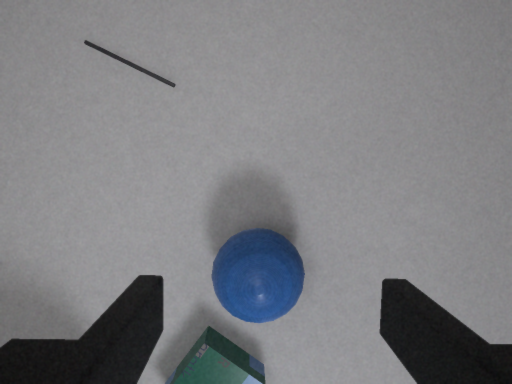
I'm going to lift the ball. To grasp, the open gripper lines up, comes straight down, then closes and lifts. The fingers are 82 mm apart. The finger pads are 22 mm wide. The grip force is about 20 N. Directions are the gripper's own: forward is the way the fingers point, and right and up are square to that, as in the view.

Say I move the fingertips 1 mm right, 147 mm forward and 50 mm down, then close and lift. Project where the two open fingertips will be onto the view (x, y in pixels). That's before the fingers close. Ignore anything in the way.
[207, 295] and [313, 296]

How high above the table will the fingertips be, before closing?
38 mm

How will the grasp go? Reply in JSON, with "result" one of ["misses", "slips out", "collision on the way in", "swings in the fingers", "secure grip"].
{"result": "secure grip"}

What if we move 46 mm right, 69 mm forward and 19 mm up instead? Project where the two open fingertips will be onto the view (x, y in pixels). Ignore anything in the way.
[274, 224] and [421, 226]

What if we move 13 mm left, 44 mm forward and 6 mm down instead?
[156, 282] and [322, 284]

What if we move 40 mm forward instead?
[182, 272] and [352, 274]
